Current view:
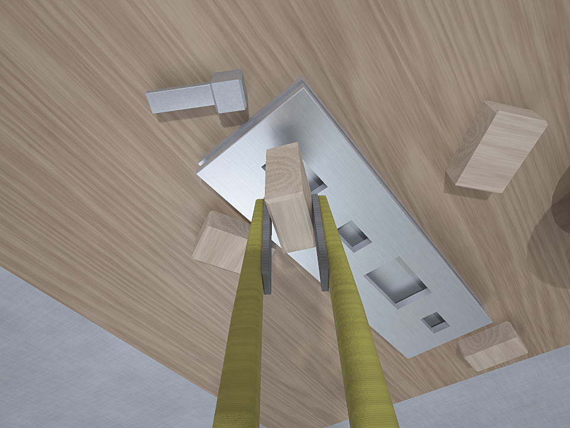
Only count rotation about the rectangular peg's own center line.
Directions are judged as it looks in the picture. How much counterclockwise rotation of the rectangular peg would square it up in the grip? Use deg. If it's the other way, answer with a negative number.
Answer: -11

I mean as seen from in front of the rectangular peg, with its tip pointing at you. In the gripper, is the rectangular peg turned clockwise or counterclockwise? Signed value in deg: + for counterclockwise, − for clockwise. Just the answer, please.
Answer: -11

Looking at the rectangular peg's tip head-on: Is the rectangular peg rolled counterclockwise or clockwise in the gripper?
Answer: clockwise

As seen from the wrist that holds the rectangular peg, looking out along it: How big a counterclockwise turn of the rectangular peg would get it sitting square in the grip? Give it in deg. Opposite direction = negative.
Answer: -11
